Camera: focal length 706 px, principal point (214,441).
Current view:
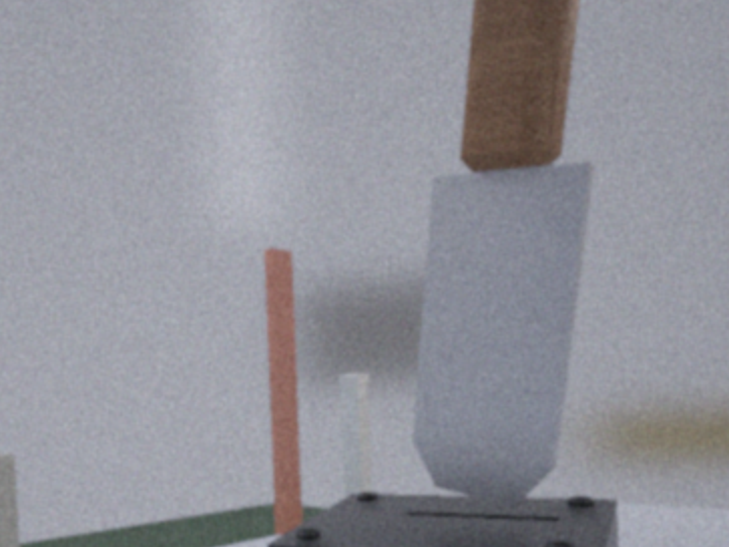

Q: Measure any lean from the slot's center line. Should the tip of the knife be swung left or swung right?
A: It should be swung right.

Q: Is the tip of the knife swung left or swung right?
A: It's swung left.

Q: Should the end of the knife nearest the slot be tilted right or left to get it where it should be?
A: right

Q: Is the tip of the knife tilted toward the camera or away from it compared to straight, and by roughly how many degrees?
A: Away from the camera, 4°

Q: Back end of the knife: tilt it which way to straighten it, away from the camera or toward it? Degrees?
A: Away from the camera, 4°

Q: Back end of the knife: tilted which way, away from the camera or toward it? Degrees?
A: Toward the camera, 4°
